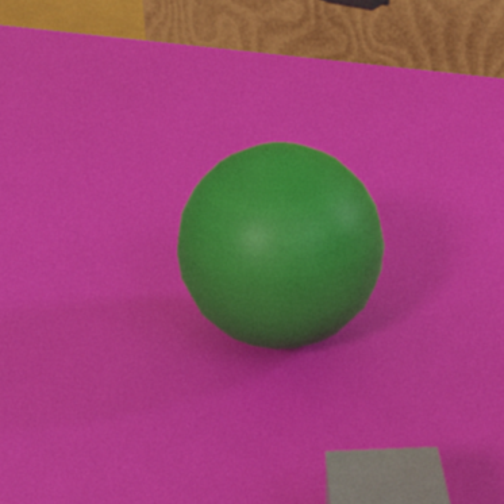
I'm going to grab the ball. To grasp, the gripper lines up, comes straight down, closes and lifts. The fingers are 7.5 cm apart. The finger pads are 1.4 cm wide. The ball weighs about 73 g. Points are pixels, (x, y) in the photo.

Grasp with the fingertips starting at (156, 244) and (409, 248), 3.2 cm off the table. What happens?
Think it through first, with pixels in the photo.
Way in: clear.
The fingers overlap it by 2.9 cm from their tips.
Width at the pads: 6.1 cm
Once gripped, the pads press on it about 10° from head-on.
Weight: about 73 g
Center of mass: (280, 246), 0.3 cm horizontally from the middle of where it's gripped
The pads can hold that.
Answer: It's held firmly, and lifts cleanly.
